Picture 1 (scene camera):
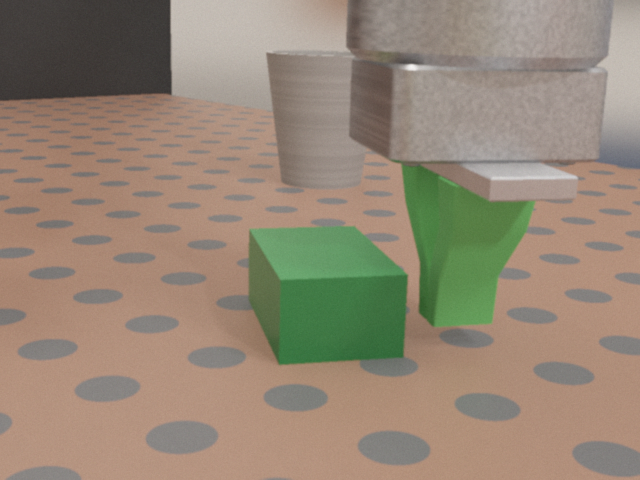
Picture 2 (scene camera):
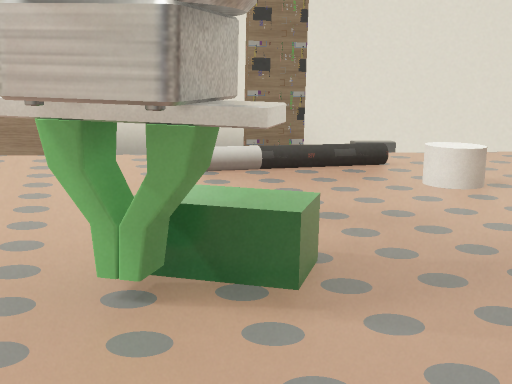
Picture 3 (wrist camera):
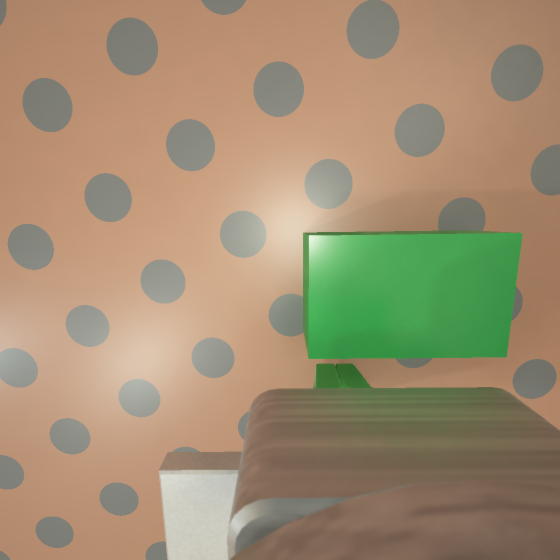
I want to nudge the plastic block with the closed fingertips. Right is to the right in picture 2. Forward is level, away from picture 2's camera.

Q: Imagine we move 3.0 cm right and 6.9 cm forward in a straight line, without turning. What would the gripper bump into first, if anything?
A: The plastic block
